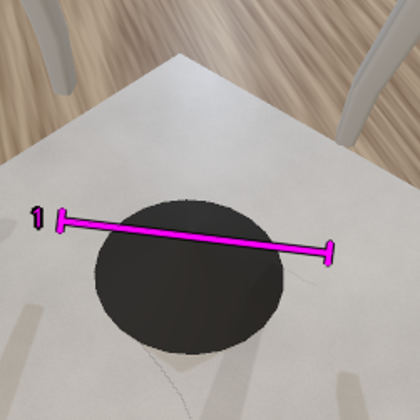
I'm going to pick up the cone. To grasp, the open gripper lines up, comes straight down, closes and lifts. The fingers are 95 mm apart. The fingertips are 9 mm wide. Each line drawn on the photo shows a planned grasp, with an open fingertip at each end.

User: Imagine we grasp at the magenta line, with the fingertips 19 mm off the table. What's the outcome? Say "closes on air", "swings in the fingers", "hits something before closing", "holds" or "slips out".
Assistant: slips out
